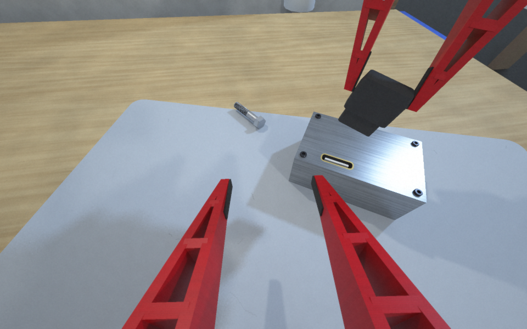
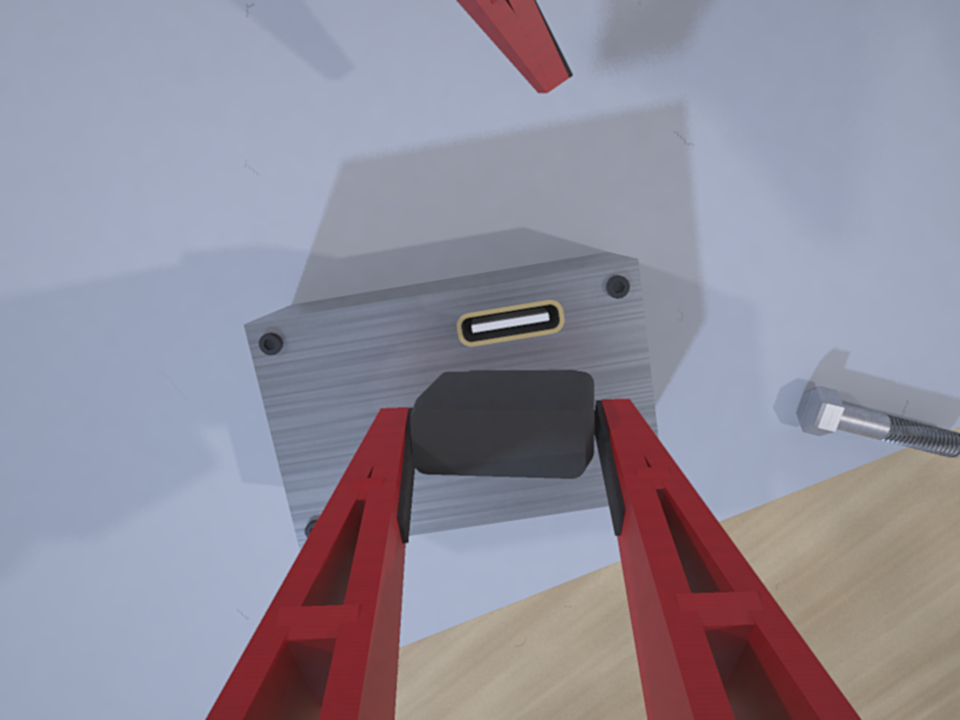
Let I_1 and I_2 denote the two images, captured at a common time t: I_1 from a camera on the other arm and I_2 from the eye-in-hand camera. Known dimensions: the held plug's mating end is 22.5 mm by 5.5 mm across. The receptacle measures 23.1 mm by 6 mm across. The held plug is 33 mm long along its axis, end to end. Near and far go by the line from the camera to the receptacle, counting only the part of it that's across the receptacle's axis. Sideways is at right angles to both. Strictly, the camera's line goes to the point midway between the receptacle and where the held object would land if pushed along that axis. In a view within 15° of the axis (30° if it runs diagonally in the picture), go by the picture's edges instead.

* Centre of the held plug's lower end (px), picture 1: (354, 126)
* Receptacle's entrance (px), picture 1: (337, 161)
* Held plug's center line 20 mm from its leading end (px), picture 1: (374, 102)
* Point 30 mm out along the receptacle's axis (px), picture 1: (352, 133)
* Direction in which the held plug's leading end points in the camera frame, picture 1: [-0.16, 0.50, 0.85]
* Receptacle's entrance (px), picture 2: (510, 323)
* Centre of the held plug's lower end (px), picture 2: (522, 383)
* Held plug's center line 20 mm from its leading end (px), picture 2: (508, 415)
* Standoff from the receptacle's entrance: 30.2 mm
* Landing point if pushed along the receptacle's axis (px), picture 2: (515, 351)
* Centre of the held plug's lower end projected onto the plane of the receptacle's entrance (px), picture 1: (338, 154)
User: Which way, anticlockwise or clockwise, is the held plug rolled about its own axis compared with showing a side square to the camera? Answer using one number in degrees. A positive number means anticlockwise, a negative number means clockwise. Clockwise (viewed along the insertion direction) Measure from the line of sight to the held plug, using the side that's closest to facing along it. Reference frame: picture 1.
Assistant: +11
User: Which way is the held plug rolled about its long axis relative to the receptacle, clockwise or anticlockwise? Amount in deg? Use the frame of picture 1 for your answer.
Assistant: 7° clockwise
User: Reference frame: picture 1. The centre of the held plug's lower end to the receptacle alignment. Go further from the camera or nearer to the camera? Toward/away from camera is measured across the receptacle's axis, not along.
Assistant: Nearer
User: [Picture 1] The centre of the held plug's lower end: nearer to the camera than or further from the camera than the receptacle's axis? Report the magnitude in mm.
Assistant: 6.7 mm further
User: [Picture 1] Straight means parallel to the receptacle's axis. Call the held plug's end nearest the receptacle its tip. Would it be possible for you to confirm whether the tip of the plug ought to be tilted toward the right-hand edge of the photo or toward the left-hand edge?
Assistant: It ought to be tilted toward the right-hand edge.
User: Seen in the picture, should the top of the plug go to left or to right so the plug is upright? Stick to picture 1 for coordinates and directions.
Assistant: left
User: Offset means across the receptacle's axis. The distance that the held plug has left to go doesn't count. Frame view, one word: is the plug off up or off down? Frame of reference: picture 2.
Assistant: down
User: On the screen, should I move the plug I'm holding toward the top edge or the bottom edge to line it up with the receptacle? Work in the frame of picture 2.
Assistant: top
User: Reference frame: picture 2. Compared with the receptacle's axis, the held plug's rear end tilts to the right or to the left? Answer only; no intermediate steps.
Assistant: Left
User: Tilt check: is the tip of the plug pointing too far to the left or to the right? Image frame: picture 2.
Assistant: right
